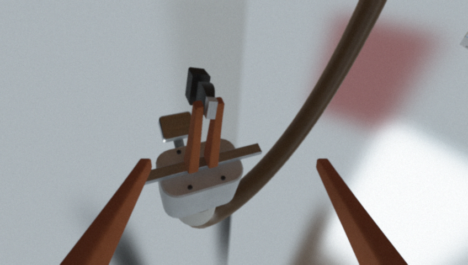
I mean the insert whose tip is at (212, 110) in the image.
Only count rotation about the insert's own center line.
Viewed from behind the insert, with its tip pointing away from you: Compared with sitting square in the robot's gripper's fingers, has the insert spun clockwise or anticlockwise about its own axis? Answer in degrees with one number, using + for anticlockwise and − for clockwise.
13

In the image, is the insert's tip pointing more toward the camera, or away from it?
toward
